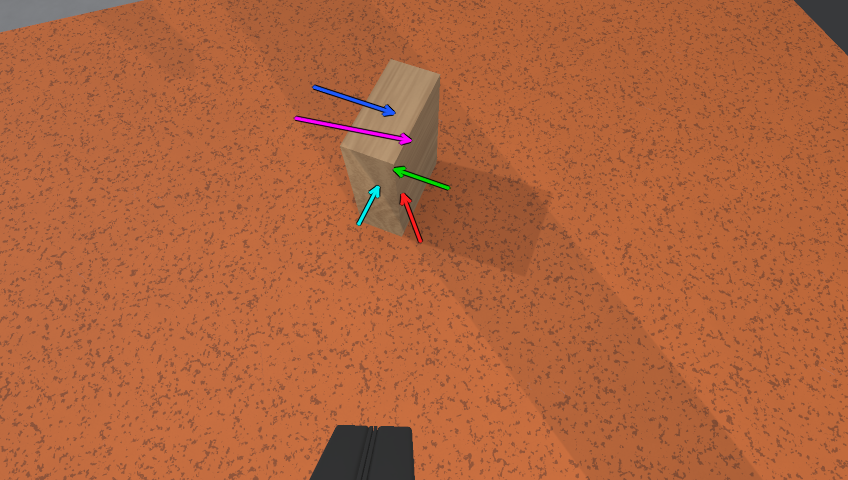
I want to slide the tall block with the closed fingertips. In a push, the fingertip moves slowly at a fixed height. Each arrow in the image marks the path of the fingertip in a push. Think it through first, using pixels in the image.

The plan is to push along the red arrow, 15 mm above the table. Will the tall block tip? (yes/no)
Center of mass: [396, 155]
Path: [420, 241] to [403, 194]
The push is 15 mm up, and the edge of the base is 16 mm past the center of mass.
Tipping takes table friction over about 1.1, and most tables have less.
Answer: no
